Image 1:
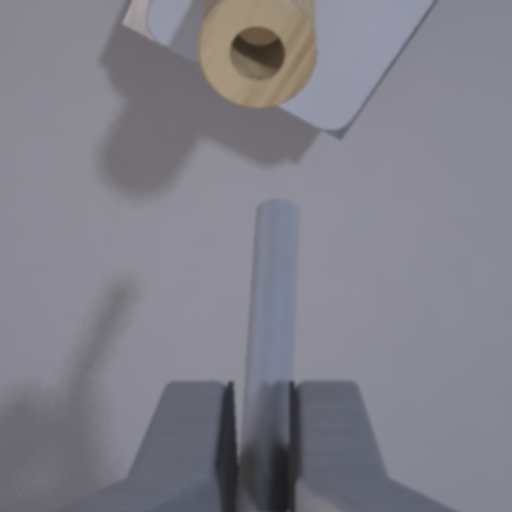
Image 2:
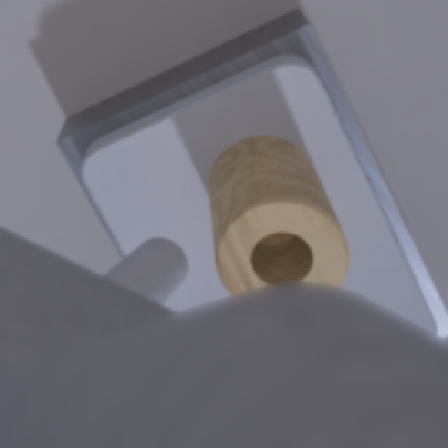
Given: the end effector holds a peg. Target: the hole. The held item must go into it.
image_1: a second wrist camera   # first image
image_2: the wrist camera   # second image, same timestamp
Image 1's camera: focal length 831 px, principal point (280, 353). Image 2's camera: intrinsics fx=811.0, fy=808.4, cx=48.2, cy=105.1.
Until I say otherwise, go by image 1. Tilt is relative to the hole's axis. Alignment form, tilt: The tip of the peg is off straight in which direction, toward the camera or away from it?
The tip is off straight by 19° toward the camera.
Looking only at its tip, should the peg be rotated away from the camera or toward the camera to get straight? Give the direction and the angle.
Away from the camera, 19°
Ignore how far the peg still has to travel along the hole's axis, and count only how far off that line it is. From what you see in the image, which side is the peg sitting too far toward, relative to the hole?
The right
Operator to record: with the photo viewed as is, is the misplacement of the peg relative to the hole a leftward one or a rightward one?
Rightward
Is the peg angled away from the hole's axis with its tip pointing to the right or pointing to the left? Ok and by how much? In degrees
right, 1 deg
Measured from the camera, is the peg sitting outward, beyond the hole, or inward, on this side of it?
Outward
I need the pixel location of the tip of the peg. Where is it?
(277, 212)
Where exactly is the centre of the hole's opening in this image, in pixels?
(257, 54)
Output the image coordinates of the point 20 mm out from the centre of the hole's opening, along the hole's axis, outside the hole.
(252, 126)
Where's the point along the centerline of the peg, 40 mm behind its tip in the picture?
(263, 489)
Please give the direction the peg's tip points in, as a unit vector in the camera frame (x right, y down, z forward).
[0.04, -0.89, 0.46]
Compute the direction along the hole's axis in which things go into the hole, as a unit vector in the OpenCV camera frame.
[0.01, -0.69, 0.72]
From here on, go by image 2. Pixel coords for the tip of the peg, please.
(160, 264)
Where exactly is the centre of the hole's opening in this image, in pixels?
(281, 259)
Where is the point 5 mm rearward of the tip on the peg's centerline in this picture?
(148, 276)
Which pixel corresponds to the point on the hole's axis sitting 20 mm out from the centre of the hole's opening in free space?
(305, 349)
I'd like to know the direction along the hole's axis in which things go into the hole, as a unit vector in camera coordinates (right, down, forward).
[0.15, -0.29, 0.94]
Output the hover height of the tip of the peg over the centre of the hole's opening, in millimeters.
14.6 mm
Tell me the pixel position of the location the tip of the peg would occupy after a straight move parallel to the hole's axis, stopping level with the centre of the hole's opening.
(162, 209)
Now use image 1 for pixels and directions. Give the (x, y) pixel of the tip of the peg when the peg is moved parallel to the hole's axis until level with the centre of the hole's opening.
(278, 157)
